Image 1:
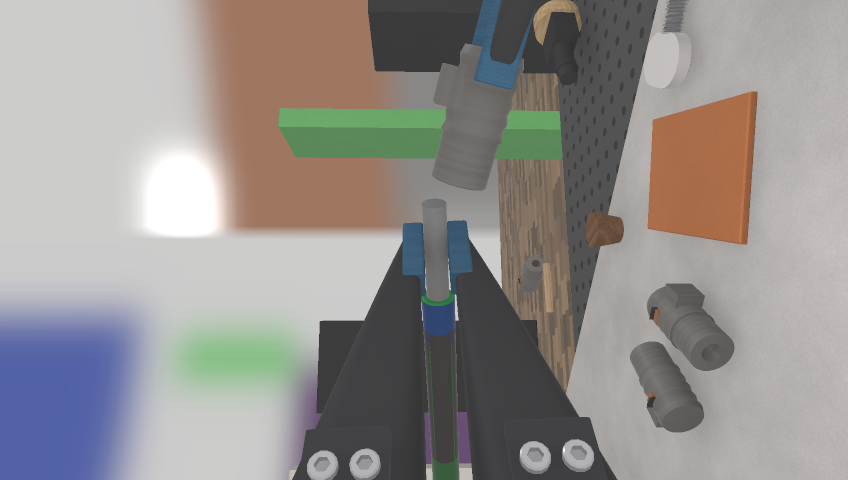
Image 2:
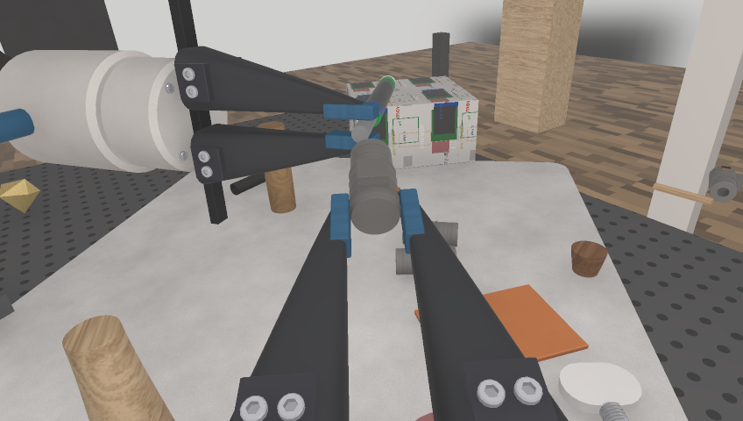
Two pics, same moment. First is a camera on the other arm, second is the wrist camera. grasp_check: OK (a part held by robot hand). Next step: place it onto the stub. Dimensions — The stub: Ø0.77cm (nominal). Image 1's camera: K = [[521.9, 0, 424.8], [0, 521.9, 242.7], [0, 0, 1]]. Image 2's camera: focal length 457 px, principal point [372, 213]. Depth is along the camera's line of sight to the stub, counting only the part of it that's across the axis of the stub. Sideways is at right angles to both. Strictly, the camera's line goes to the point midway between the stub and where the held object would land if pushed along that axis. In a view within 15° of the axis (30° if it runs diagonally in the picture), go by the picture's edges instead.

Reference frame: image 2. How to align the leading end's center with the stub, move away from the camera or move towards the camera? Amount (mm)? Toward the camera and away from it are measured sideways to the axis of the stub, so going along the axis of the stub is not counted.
5 mm towards
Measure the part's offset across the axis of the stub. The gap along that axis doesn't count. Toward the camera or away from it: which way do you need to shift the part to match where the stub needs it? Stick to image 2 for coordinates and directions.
Toward
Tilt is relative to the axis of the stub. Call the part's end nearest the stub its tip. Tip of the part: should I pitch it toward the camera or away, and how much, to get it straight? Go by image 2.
Away, 11.6°
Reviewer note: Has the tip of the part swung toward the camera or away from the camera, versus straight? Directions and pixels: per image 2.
The tip has swung 11.6° toward the camera.
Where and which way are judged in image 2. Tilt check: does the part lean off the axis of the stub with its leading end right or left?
Left
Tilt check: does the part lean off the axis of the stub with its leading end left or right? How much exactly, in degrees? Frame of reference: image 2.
15.3° left
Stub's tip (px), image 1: [434, 203]
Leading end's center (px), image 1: [458, 181]
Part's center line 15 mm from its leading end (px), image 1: [471, 135]
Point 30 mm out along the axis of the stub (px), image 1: [429, 107]
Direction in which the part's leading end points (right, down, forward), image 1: [-0.24, 0.92, 0.32]
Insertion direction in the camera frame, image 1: [0.05, 0.88, 0.47]
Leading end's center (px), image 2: [370, 155]
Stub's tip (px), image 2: [360, 134]
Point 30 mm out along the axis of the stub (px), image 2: [348, 154]
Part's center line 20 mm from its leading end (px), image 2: [373, 184]
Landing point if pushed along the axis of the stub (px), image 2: [372, 152]
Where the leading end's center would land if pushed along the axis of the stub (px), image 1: [458, 195]
